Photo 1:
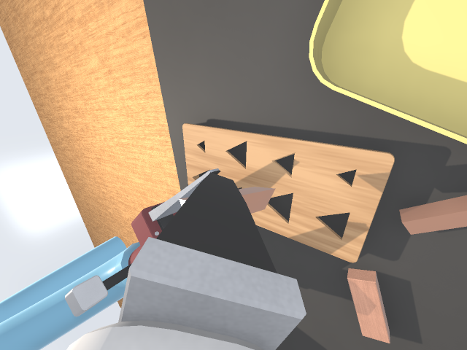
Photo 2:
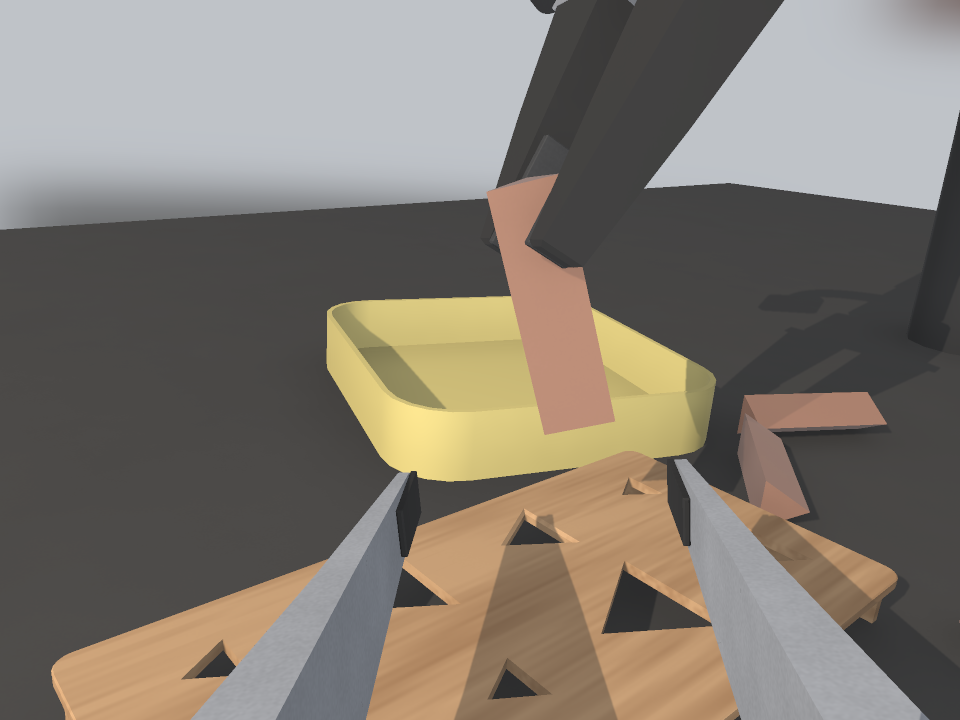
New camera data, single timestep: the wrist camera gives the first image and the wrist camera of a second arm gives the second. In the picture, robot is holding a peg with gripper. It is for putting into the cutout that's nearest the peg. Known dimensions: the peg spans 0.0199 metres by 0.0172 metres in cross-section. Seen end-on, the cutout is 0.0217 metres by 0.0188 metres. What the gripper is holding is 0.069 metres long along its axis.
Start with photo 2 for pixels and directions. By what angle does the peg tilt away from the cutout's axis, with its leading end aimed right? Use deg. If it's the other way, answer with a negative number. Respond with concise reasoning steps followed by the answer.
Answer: Leading end at (579, 420)
50 mm back along its center line: (540, 249)
If it were straight, that would be at (599, 246)
The difference has a component of 58.4 px left
At about 3.78 px/mm, that's 58.4 / 3.78 = 15.4 mm
Its back end leans asin(15.4 / 50) = 18° that way, so its leading end points right
So: 18
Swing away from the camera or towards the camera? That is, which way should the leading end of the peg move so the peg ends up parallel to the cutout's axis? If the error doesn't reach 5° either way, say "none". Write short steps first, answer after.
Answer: If it were straight, the peg would be seen about 68° from end-on
It's seen about 69° from end-on
Its back end leans 69 - 68 = 1° away from the camera, so its leading end points towards the camera
So: none
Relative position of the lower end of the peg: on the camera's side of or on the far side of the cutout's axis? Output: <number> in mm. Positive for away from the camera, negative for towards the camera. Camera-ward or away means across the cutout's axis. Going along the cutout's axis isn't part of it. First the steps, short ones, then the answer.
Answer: Photo 2: leading end at (579, 420), cutout at (534, 531)
Photo 1: leading end at (264, 194), cutout at (286, 163)
Let g be the gap along the axis, d the offset away from photo 2's camera, and s the offset to the right in photo 2
s ≈ 9.4 mm
In photo 2 it looks 32.0 mm out along the axis: 0.86 g + 0.5 d - 0.01 s = 32.0
In photo 1 it looks 27.9 mm out along the axis: 0.44 g - 0.89 d + 0.14 s = 27.9
Solving: g = 42.5 mm, d = -8.9 mm
So: -8.9
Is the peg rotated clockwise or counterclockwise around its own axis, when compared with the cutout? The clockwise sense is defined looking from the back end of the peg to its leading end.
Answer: clockwise
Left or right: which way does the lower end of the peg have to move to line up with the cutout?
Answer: left
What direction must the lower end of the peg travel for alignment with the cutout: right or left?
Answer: left
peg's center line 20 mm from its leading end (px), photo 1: (248, 198)
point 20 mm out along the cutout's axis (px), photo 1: (277, 170)
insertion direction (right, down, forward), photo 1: [0.53, -0.34, 0.77]
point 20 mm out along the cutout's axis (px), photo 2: (540, 473)
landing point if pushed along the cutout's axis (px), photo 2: (563, 550)
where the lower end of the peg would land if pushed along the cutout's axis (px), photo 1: (283, 176)
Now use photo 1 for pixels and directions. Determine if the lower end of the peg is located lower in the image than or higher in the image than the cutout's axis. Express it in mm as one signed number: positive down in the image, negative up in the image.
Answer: 13.0
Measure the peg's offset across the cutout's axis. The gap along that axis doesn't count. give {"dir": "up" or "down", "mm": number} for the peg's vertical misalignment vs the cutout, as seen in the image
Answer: {"dir": "down", "mm": 13.0}
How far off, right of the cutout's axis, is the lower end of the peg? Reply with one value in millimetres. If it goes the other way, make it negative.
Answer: -0.9
